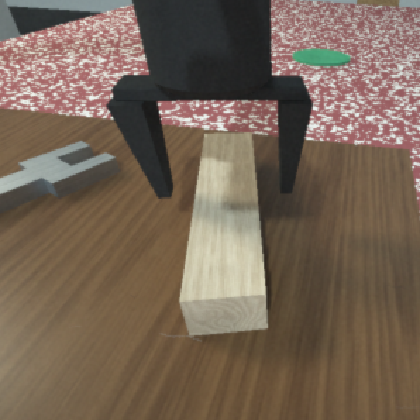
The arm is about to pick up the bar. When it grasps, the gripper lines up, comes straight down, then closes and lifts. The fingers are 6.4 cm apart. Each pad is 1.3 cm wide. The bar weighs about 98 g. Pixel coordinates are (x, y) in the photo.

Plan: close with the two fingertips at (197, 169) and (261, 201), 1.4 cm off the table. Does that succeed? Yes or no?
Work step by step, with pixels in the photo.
Way in: a finger hits the bar at (256, 189).
Answer: No
